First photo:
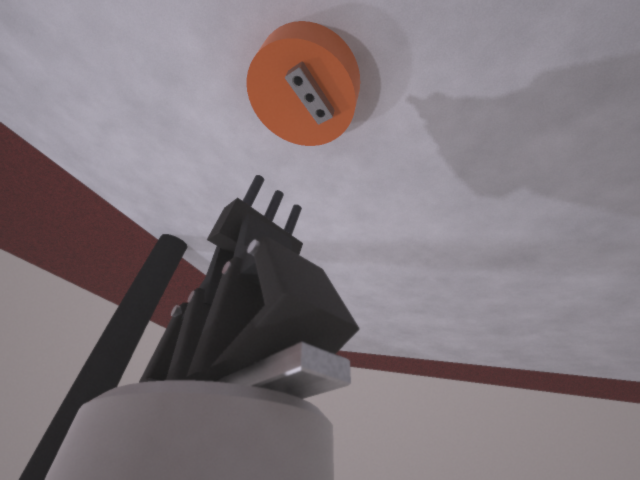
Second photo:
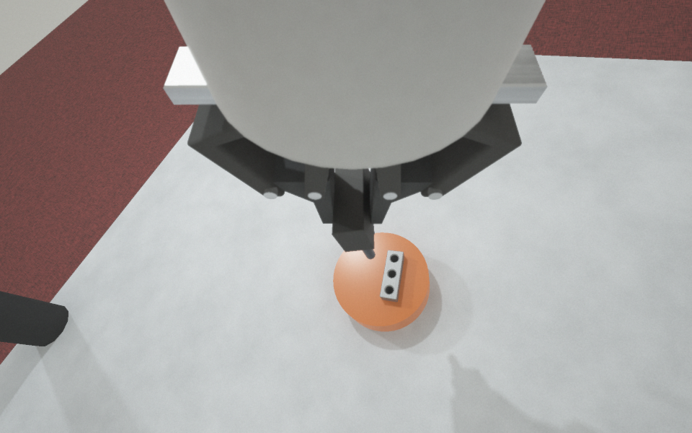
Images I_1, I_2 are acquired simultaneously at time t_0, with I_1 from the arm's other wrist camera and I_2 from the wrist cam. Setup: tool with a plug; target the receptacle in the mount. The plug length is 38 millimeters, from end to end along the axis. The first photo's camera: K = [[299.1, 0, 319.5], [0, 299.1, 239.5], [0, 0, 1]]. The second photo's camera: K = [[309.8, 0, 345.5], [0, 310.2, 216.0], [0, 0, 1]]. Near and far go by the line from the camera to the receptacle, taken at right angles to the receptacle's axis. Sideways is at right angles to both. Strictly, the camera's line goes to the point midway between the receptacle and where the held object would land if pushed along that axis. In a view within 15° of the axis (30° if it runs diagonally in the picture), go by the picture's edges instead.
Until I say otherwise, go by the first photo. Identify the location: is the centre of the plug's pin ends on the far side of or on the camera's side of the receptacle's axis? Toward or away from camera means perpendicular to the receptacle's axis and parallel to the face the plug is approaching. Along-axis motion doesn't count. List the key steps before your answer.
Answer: The first photo: leading end at (279, 193), receptacle at (309, 98)
The second photo: leading end at (370, 233), receptacle at (391, 273)
Let g be the gap along the axis, d the offset away from the first photo's camera, and s the offset to the right in the first photo
s ≈ 3.3 mm
In the first photo it looks 45.0 mm out along the axis: 0.55 g + 0.83 d - 0.01 s = 45.0
In the second photo it looks -2.5 mm across the axis (right is positive): -1.0 d + 0.07 s = -2.5
Solving: g = 77.8 mm, d = 2.7 mm
So: far side
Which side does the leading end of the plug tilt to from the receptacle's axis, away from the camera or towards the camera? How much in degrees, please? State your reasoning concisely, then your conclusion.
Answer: Leading end at (279, 193)
10 mm back along its center line: (272, 208)
If it were straight, that would be at (273, 208)
The difference has a component of 0.5 px away from the camera
At about 1.23 px/mm, that's 0.5 / 1.23 = 0.4 mm
Its tail end leans asin(0.4 / 10) = 2° that way, so its leading end points towards the camera
So: towards, 2 degrees
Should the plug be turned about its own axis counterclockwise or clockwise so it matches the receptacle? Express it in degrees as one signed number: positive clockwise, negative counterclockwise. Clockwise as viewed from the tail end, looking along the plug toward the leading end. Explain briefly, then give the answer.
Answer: Across its leading end, its midline runs from (256, 175) to (300, 209)
Matched to the receptacle, that would run from (259, 173) to (296, 211)
So it's rolled about 12° counterclockwise
So: 12
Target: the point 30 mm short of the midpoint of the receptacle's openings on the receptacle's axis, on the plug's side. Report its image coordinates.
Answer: (297, 127)
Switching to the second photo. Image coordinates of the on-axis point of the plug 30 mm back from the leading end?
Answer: (353, 202)
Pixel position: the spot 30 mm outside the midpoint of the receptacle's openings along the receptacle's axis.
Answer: (385, 258)
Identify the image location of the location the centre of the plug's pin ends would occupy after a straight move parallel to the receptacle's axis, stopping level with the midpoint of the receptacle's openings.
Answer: (390, 279)
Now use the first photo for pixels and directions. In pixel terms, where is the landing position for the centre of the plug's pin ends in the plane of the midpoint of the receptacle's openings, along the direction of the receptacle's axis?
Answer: (312, 104)
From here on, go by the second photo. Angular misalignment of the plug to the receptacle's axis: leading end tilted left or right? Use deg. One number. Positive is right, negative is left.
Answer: 3
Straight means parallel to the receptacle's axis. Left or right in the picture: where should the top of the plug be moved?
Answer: Right
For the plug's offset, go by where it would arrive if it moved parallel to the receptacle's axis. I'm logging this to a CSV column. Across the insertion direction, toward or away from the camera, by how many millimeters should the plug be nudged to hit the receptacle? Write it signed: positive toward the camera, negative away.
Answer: -3.5
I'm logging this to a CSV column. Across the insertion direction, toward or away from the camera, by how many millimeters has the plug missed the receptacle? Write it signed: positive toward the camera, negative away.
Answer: 3.5
